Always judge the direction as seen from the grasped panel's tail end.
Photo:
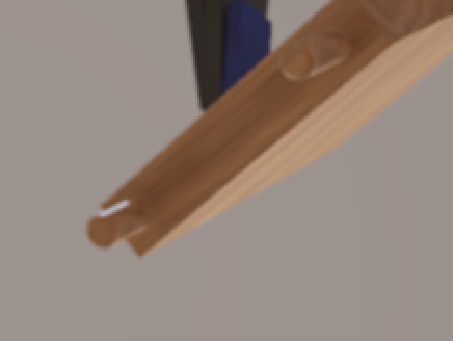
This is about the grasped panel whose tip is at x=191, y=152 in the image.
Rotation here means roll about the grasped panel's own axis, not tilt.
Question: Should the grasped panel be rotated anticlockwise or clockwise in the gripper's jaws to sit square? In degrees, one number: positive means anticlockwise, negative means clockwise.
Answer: 25.9
